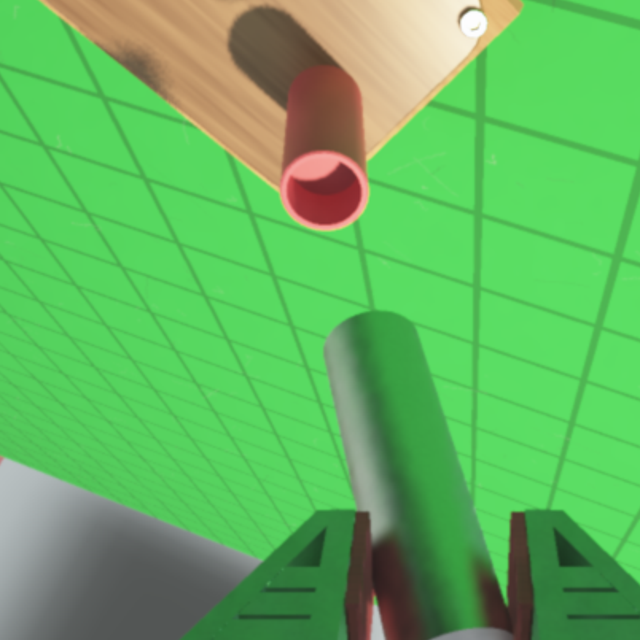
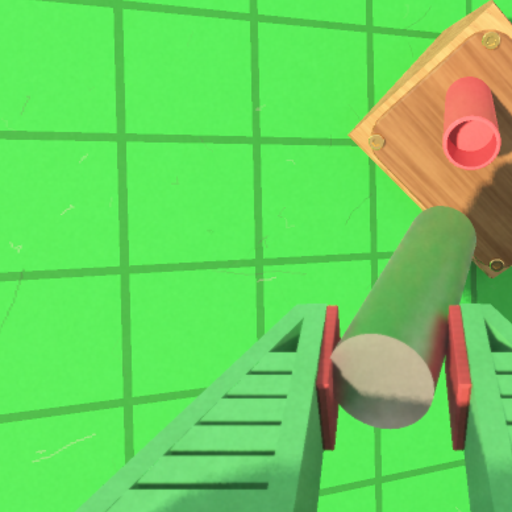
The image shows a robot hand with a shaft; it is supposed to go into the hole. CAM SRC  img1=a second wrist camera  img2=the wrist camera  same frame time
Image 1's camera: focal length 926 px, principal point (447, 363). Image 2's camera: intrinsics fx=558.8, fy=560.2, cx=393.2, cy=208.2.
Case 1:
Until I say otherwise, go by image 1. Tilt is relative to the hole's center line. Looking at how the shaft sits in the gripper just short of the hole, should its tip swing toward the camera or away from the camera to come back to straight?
Its tip should swing 8° away from the camera.
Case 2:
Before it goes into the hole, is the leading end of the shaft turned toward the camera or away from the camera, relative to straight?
toward
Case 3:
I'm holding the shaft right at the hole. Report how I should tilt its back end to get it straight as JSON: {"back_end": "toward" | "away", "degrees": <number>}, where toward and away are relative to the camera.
{"back_end": "toward", "degrees": 8}
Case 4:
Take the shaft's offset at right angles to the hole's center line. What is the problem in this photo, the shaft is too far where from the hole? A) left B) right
B
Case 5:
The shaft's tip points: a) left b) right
a
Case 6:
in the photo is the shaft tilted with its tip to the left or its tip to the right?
left
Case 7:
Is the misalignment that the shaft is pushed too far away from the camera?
No
